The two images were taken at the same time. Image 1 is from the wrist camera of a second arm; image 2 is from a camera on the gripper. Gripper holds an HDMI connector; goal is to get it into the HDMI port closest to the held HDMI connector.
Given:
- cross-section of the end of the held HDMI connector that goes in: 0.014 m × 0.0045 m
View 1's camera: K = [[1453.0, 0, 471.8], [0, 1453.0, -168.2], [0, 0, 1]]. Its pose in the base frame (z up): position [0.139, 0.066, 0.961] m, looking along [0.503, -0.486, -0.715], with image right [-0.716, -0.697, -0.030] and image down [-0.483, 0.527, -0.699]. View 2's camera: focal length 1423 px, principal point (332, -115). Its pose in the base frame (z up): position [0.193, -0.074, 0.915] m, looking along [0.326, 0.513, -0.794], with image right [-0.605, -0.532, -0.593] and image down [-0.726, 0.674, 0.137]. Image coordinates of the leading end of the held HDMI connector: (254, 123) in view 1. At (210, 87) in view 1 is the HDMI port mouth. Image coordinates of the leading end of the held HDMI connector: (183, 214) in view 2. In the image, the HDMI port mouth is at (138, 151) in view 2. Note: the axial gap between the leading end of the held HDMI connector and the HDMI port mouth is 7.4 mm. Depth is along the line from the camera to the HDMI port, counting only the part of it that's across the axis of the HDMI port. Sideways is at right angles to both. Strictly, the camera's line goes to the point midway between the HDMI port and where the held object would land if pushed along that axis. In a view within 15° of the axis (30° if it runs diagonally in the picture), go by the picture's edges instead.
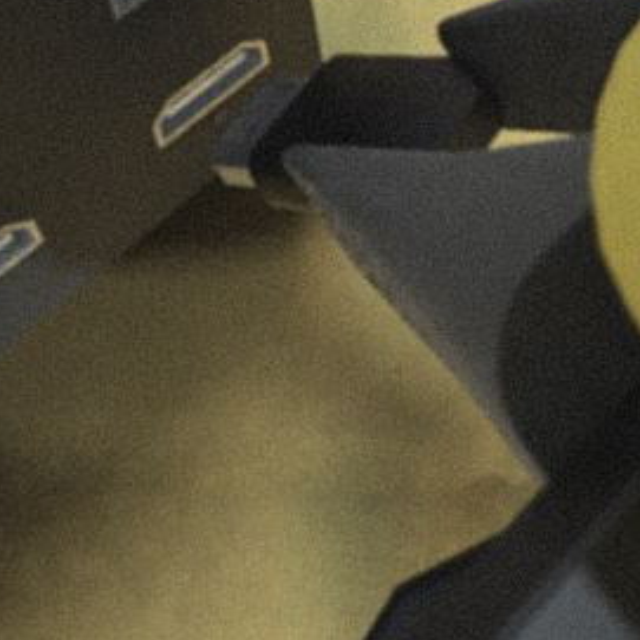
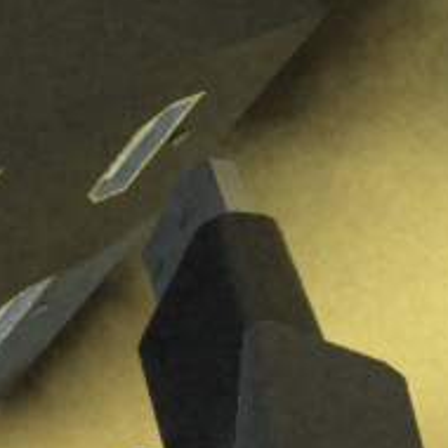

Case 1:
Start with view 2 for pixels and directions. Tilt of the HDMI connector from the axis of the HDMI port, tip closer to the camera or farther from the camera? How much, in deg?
farther, 33°
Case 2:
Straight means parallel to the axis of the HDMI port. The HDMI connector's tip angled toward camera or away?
away
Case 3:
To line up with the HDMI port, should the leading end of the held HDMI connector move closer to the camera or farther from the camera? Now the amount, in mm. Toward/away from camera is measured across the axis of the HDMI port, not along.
0 mm
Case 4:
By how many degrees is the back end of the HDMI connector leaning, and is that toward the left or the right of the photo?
12°, toward the left.
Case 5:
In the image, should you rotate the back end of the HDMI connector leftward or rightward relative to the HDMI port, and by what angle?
Rightward, 12°
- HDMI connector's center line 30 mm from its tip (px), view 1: (448, 138)
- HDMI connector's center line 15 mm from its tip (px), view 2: (224, 340)
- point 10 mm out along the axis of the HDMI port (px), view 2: (199, 237)
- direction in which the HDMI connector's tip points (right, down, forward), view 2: [-0.31, -0.51, 0.80]
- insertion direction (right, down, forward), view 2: [-0.61, -0.73, 0.33]
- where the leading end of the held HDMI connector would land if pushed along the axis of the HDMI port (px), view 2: (137, 151)
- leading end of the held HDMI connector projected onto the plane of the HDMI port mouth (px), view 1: (212, 85)
